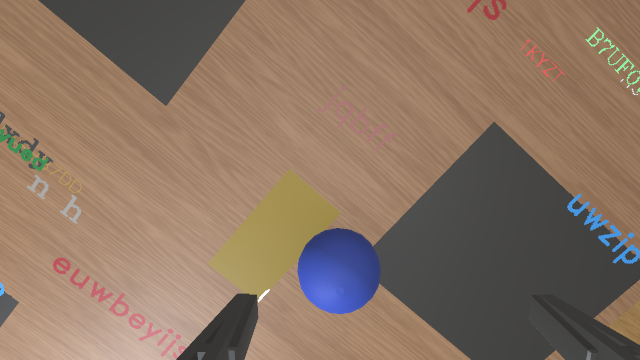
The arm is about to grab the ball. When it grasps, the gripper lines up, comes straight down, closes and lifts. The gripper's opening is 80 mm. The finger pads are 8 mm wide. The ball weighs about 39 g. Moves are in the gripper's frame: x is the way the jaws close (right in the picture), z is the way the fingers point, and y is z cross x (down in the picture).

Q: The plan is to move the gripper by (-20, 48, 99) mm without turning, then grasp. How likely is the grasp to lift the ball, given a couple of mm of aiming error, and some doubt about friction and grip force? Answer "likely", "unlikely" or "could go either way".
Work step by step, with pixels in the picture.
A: Open fingertips: (261, 286) and (396, 286)
Their height above the table: 30 mm
Way in: clear.
The fingers overlap it by 19 mm from their tips.
Width at the pads: 46 mm
Once gripped, the pads press on it about 15° from head-on.
Weight: about 39 g
Center of mass: (338, 269), 8 mm horizontally from the middle of where it's gripped
The pads can hold that.
Answer: likely

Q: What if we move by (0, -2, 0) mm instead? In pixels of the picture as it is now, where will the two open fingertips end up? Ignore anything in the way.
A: (257, 301) and (529, 302)

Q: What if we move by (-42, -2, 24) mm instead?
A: (156, 263) and (375, 263)
